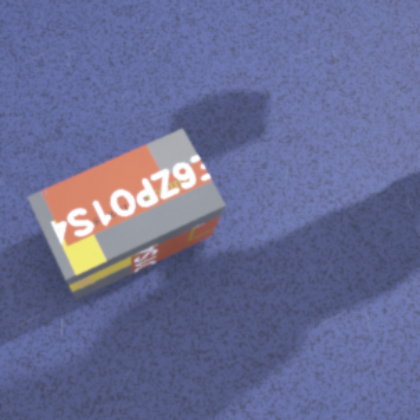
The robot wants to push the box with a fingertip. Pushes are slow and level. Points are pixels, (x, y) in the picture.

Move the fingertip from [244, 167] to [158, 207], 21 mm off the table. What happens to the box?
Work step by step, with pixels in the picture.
In the picture, it goes mostly left.
The center of mass is at [127, 218].
The push's line passes through the center of mass.
Pushing left, through the center of mass, slides it with almost no turn.
Answer: It slides along with almost no turn.
